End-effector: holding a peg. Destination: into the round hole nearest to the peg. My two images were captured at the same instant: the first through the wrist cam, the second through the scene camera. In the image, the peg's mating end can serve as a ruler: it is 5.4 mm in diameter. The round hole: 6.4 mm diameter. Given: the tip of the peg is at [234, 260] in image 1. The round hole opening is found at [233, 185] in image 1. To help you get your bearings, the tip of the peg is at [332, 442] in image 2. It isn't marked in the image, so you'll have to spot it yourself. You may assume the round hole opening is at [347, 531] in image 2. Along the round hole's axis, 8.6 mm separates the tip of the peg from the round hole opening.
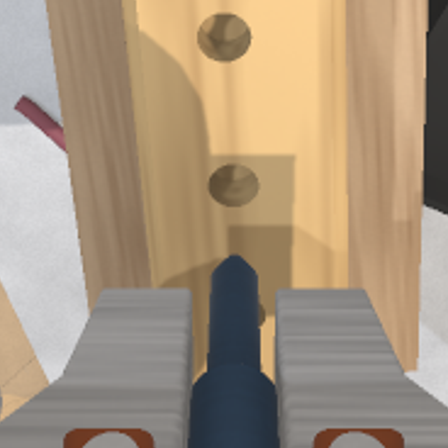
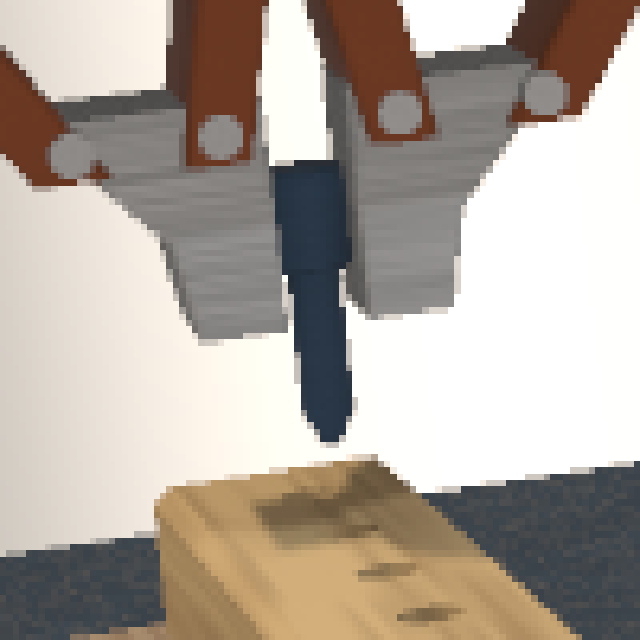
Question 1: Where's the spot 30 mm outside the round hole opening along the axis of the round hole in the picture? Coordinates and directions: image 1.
[233, 385]
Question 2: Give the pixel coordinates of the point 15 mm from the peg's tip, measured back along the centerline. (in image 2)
[316, 300]
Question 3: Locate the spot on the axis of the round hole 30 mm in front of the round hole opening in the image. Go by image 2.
[315, 244]
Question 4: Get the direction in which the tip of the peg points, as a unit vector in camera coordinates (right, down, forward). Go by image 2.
[0.10, 0.99, 0.08]
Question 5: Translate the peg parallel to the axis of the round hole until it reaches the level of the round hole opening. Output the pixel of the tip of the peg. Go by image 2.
[340, 523]
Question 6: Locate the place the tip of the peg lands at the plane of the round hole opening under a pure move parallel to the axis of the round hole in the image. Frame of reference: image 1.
[234, 213]
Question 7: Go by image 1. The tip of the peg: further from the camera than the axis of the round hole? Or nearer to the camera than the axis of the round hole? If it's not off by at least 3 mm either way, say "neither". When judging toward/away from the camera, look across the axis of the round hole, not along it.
Further
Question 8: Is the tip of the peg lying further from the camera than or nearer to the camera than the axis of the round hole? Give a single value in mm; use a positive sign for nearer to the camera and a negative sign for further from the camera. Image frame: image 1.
-4
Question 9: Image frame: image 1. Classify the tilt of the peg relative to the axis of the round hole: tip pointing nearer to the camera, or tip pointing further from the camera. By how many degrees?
0 deg
